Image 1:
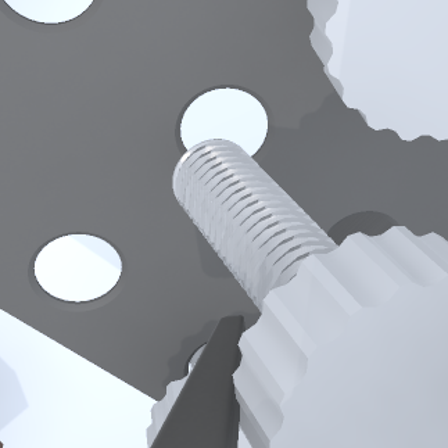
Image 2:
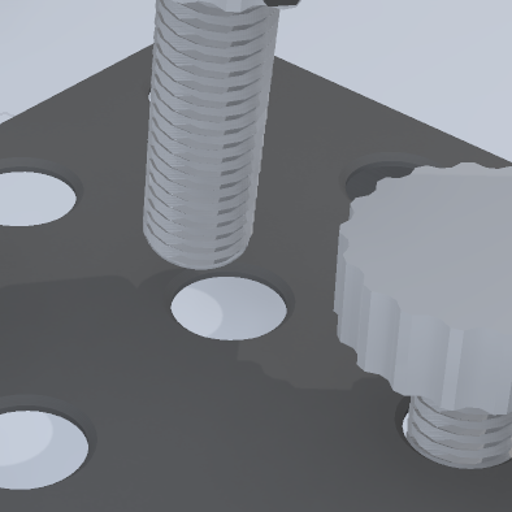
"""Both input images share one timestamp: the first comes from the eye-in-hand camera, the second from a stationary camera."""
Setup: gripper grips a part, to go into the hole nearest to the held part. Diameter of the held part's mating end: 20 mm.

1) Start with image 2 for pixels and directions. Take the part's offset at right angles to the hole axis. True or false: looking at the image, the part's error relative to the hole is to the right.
False
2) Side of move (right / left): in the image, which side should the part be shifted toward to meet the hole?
Right
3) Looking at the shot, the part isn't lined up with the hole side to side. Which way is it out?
Left
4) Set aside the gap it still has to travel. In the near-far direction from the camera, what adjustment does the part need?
Move it nearer the camera.
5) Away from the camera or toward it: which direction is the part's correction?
Toward the camera.
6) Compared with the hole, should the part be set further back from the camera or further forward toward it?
Further forward
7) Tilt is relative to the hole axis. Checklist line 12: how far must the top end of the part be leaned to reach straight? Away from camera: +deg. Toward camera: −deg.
13°
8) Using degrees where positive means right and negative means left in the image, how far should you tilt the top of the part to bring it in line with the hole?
-3°
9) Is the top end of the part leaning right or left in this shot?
Right.
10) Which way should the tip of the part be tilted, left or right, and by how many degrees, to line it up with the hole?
Right, 3 degrees
